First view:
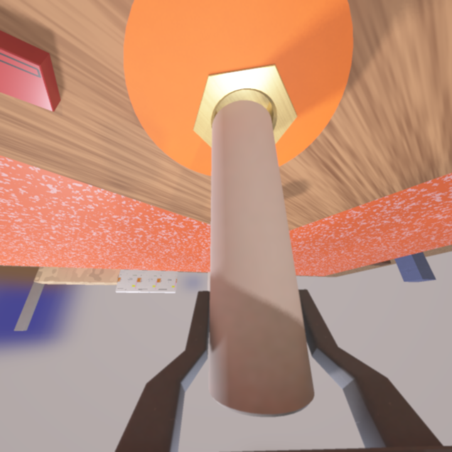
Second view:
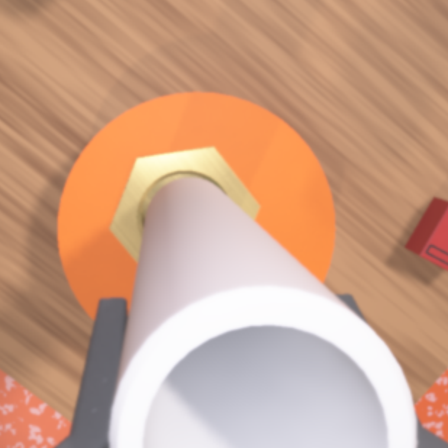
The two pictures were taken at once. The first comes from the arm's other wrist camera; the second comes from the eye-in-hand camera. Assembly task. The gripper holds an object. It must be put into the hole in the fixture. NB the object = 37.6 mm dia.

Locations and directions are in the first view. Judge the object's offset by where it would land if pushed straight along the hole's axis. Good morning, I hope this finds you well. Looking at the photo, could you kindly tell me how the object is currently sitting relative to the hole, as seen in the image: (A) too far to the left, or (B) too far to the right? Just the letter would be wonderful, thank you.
A
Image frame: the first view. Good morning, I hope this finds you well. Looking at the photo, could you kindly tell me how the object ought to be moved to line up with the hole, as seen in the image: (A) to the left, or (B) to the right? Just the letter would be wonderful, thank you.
B
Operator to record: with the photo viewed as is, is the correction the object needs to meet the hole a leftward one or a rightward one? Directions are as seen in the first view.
Rightward
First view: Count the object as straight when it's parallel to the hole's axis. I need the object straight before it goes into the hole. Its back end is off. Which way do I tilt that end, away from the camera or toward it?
Toward the camera.
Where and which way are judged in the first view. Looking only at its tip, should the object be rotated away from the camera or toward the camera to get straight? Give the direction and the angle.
Away from the camera, 3°
